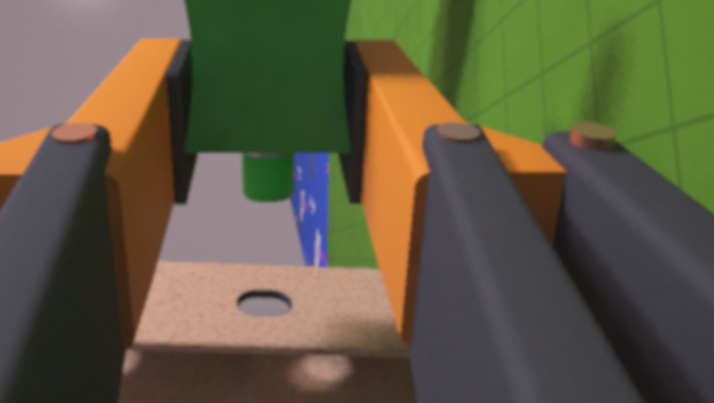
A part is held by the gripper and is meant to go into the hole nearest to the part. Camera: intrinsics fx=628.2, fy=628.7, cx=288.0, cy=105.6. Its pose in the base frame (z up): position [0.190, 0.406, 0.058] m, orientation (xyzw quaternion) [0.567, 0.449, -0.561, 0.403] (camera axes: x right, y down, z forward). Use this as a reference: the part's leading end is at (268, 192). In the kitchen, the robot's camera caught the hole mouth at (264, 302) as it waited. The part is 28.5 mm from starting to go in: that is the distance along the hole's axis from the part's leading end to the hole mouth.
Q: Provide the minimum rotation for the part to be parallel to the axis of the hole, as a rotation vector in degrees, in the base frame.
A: [-2, -2, 3]
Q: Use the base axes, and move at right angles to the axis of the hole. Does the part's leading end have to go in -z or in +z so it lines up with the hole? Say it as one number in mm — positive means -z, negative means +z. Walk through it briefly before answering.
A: Move right ≈ 0.4 mm, along [0.01, 0.02, -1.00]
Move away from the camera ≈ 4.4 mm, along [-0.57, -0.82, -0.02]
z: 0.4 × -1.0 + 4.4 × -0.02 = -0.5 mm
=> 0.5
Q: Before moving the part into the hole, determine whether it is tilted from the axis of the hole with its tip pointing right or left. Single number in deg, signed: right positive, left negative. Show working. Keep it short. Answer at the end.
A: Tip at (268, 192)
30 mm back along its center line: (268, 43)
If it were straight, that would be at (276, 41)
The difference has a component of 8.1 px left
At about 5.64 px/mm, that's 8.1 / 5.64 = 1.4 mm
Its rear end leans asin(1.4 / 30) = 3° that way, so its tip points right
=> 3
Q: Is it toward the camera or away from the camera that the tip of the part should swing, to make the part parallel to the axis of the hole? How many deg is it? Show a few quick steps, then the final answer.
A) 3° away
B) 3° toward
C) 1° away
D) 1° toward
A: Tip at (268, 192)
30 mm back along its center line: (268, 43)
If it were straight, that would be at (276, 41)
The difference has a component of 1.8 px toward the camera
At about 1.3 px/mm, that's 1.8 / 1.3 = 1.4 mm
Its rear end leans asin(1.4 / 30) = 3° that way, so its tip points away from the camera
=> B
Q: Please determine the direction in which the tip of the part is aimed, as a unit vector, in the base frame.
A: [0.79, -0.61, -0.05]
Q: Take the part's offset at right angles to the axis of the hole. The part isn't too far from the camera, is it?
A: No, it isn't.
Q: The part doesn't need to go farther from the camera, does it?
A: Yes, it does.
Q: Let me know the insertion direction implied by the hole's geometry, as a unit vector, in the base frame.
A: [0.82, -0.57, 0.00]
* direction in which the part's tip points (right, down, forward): [-0.01, 0.93, 0.37]
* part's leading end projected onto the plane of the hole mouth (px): (261, 315)
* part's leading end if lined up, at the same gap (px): (271, 183)
